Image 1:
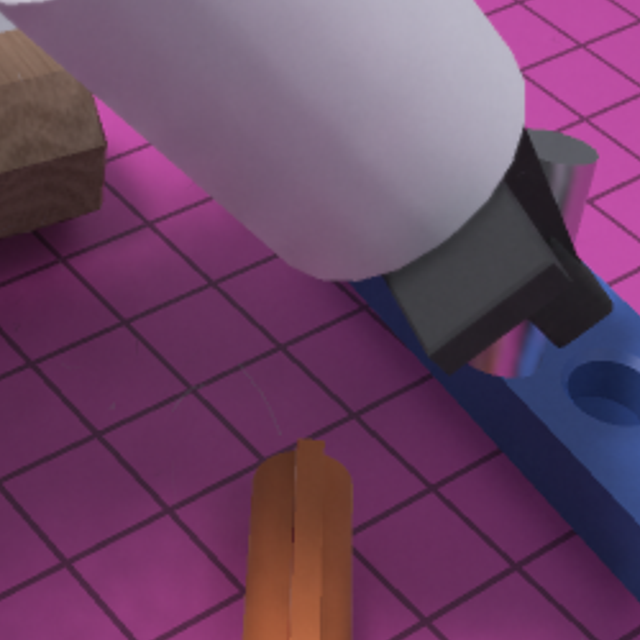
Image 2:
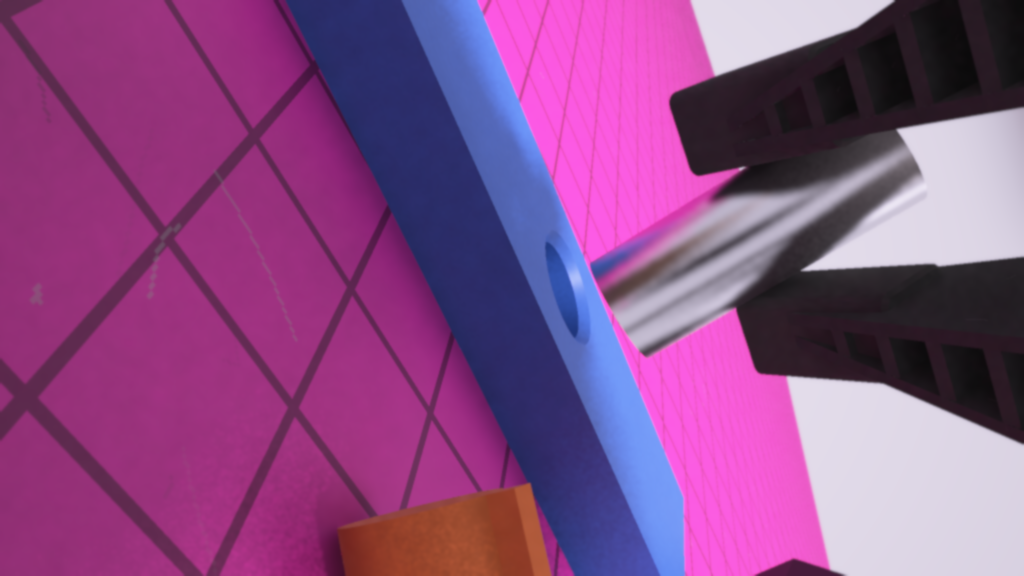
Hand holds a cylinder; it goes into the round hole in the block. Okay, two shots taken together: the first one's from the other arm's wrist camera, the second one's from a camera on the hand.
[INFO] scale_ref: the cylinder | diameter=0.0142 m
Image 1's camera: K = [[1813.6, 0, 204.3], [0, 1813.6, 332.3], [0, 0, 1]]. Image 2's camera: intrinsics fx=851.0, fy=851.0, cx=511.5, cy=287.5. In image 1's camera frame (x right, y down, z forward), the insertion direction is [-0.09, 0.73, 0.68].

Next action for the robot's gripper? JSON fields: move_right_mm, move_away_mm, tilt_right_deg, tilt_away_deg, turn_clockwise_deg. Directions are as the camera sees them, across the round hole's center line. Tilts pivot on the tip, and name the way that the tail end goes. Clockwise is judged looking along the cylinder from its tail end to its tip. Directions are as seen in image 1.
{"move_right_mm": 20.0, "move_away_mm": 14.9, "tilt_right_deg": 1, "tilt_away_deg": -16, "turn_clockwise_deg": 0}
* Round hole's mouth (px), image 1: (615, 386)
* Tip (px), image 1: (497, 355)
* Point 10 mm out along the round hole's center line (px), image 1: (630, 344)
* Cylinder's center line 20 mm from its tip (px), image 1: (526, 246)
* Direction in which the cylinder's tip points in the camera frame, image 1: [-0.16, 0.87, 0.46]
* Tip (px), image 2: (619, 310)
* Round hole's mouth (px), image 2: (568, 287)
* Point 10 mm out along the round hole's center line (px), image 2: (628, 269)
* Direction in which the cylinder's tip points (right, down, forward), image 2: [-0.83, 0.52, 0.21]
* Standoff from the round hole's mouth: 12.0 mm
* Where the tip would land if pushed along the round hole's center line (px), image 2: (532, 334)
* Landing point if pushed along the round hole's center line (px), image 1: (483, 407)
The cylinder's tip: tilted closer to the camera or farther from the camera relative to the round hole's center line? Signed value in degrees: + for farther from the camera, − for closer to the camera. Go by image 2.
-5
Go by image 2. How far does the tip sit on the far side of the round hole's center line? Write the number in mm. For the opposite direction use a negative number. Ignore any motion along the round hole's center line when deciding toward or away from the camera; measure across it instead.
-24.4
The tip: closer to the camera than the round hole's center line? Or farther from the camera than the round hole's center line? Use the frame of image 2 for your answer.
Closer
